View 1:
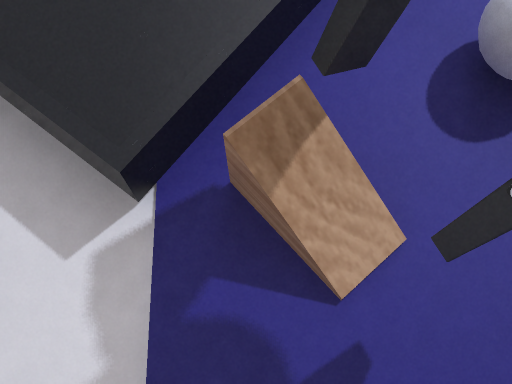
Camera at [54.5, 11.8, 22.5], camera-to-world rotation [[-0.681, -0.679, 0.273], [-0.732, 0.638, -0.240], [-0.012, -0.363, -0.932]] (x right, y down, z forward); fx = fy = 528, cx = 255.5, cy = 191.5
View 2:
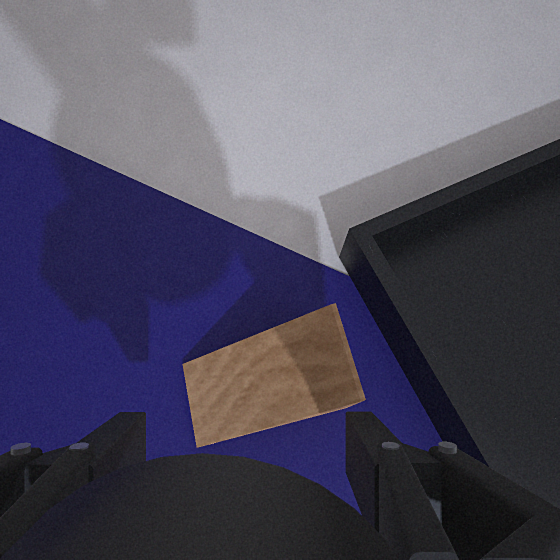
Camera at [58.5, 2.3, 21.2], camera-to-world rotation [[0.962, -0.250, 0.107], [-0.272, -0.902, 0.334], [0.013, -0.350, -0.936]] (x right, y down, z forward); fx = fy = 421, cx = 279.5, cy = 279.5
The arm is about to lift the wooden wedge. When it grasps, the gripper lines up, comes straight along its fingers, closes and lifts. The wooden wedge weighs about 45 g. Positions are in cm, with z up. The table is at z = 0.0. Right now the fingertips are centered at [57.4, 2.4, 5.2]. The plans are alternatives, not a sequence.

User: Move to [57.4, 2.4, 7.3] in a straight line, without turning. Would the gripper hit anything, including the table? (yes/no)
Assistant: no

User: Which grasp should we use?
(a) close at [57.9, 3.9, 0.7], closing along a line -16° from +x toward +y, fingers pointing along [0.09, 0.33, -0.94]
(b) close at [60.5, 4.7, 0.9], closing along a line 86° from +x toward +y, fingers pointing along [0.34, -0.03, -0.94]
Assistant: (b)

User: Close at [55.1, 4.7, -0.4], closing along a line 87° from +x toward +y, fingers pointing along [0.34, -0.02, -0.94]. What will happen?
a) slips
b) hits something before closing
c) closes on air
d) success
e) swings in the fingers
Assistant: b

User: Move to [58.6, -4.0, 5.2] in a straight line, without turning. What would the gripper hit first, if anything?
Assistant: Nothing
